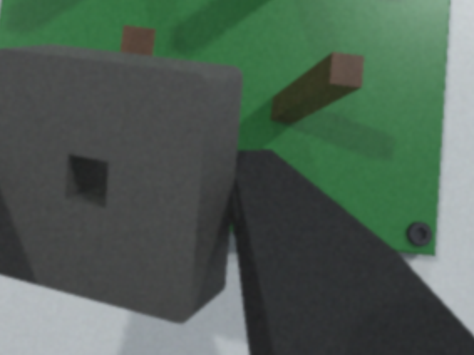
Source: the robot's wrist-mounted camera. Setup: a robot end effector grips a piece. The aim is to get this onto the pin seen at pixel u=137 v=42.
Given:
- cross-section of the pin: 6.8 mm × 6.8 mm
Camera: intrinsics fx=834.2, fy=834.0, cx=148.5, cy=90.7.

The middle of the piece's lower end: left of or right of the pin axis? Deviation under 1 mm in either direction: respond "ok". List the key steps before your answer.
Bottom at (131, 164), pin at (137, 42)
Gap along the axis ≈ 25.0 mm
Pushed straight on, it lands at (126, 173)
Its miss has a component of 10.6 px left
Scale that way ≈ 4.88 px/mm
Offset = 10.6 / 4.88 = 2.2 mm
=> left

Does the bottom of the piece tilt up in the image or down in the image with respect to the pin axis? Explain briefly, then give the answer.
Bottom at (131, 164)
10 mm back along its center line: (102, 175)
If it were straight, that would be at (133, 159)
The difference has a component of 14.9 px down in the image
At about 6.21 px/mm, that's 14.9 / 6.21 = 2.4 mm
Its top leans asin(2.4 / 10) = 14° that way, so its bottom points up in the image
=> up

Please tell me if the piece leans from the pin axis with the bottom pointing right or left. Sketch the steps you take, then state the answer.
Bottom at (131, 164)
10 mm back along its center line: (102, 175)
If it were straight, that would be at (133, 159)
The difference has a component of 31.1 px left
At about 6.2 px/mm, that's 31.1 / 6.2 = 5.0 mm
Its top leans asin(5.0 / 10) = 30° that way, so its bottom points right
=> right

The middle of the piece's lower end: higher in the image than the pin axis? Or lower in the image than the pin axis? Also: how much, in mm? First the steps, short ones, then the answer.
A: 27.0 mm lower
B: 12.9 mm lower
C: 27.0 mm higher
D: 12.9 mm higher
Bottom at (131, 164), pin at (137, 42)
Gap along the axis ≈ 25.0 mm
Pushed straight on, it lands at (126, 173)
Its miss has a component of 130.6 px down in the image
Scale that way ≈ 4.84 px/mm
Offset = 130.6 / 4.84 = 27.0 mm
=> A

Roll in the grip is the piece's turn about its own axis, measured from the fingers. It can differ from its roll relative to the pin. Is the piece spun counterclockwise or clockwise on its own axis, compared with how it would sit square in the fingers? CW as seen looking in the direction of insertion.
clockwise

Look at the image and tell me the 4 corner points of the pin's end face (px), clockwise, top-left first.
(123, 24), (155, 28), (152, 60), (119, 56)

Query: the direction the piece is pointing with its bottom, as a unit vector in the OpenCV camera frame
[0.45, -0.10, 0.89]

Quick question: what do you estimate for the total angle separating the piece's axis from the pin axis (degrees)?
34°
